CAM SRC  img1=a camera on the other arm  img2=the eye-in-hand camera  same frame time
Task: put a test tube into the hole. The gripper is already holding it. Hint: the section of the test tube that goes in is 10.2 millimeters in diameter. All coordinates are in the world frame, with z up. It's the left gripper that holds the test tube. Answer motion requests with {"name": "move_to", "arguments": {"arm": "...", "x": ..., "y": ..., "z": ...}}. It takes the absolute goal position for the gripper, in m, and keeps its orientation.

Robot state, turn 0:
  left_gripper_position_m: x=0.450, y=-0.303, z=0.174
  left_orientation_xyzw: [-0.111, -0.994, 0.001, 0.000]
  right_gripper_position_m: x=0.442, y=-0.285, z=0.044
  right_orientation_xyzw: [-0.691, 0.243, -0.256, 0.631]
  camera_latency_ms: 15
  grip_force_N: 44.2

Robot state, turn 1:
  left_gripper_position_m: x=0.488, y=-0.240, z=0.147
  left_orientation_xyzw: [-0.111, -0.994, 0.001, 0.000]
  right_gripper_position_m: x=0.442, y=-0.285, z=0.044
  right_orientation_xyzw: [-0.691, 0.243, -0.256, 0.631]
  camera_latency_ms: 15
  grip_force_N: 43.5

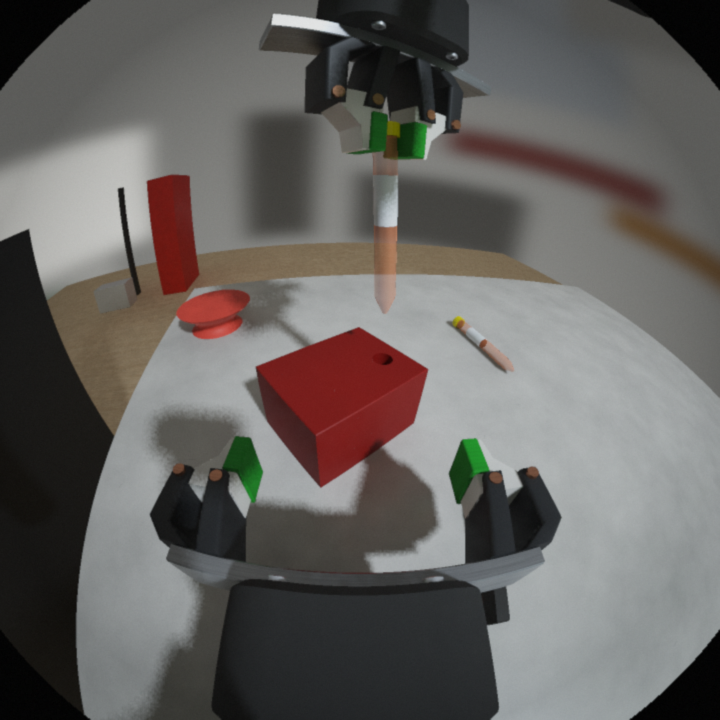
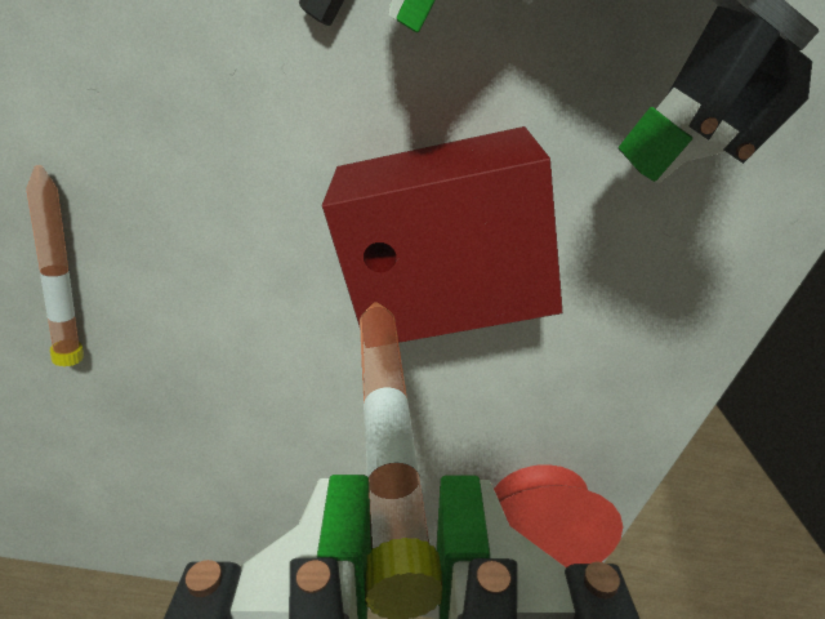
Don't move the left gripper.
{"name": "move_to", "arguments": {"arm": "left", "x": 0.488, "y": -0.240, "z": 0.147}}
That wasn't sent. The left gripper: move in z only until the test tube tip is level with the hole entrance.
{"name": "move_to", "arguments": {"arm": "left", "x": 0.488, "y": -0.240, "z": 0.120}}
